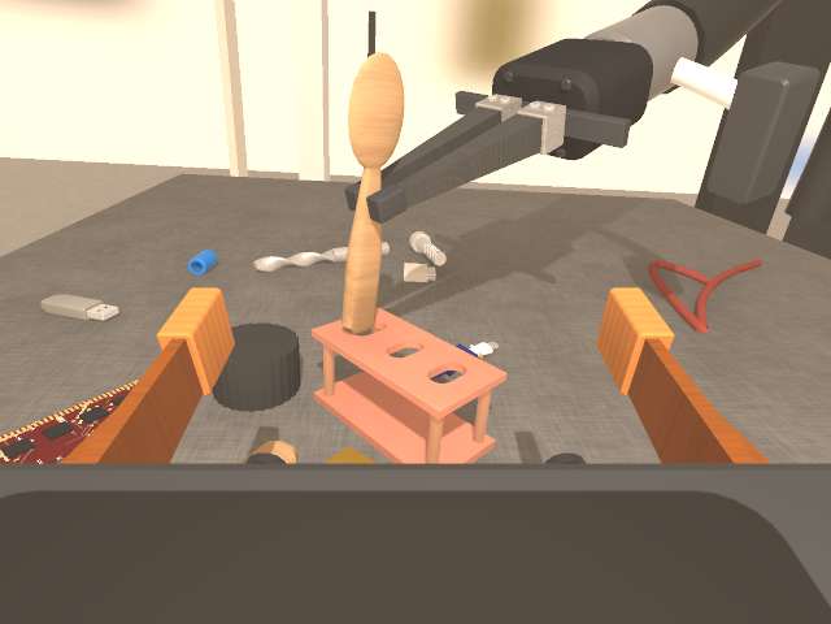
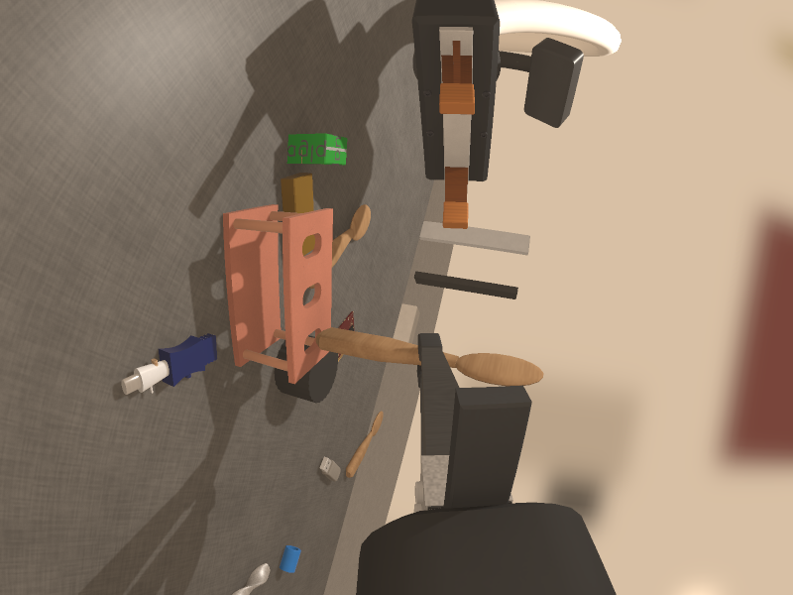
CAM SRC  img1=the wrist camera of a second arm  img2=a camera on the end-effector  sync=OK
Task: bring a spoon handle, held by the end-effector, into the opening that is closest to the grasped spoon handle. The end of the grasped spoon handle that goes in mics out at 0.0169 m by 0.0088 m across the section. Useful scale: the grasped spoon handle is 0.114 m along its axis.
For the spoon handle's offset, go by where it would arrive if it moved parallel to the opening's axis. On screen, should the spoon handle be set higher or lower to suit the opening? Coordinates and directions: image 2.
lower
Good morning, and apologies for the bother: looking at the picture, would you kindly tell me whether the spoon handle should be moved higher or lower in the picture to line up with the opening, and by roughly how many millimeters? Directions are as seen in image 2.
Lower, by 3 mm
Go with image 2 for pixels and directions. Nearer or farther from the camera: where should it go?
nearer
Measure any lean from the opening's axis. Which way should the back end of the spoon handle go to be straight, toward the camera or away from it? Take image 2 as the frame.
Away from the camera, by 3.6°.
